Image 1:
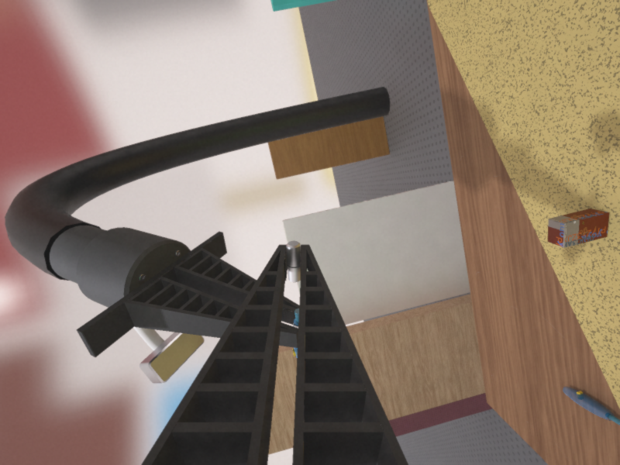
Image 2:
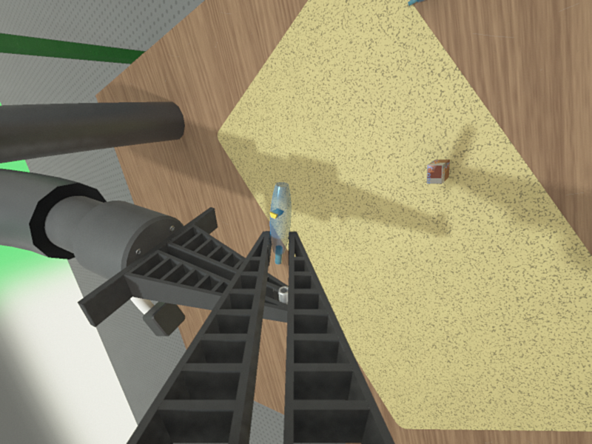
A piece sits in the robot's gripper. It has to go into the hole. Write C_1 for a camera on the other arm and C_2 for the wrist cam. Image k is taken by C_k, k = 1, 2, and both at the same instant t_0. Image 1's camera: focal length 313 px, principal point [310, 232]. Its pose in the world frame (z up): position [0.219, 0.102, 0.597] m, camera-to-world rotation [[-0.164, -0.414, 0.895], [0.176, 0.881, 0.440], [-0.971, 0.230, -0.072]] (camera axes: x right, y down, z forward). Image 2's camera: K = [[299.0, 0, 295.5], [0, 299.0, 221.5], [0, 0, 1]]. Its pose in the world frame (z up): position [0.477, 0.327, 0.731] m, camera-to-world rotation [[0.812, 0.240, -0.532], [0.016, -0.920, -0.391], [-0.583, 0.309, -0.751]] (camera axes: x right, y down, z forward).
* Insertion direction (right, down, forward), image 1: [-0.01, -0.90, -0.44]
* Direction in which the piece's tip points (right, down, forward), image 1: [-0.08, -0.84, -0.54]
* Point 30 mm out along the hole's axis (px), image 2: [280, 254]
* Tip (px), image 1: [298, 311]
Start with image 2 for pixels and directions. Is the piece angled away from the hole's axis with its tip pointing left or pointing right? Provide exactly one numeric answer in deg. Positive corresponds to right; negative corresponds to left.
-7
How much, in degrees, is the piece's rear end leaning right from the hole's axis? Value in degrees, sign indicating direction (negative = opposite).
7
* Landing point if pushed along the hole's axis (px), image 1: [296, 281]
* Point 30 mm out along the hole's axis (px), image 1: [296, 318]
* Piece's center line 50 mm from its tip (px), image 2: [281, 191]
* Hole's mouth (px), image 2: [284, 290]
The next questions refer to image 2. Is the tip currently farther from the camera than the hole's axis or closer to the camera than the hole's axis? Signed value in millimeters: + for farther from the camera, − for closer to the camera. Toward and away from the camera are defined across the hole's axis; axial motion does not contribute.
2.8
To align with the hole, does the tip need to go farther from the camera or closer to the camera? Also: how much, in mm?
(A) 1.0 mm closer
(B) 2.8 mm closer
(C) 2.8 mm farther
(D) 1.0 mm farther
B
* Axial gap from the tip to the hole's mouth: 21.7 mm
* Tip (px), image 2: [278, 262]
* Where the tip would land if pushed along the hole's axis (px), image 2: [281, 287]
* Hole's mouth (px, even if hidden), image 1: [294, 278]
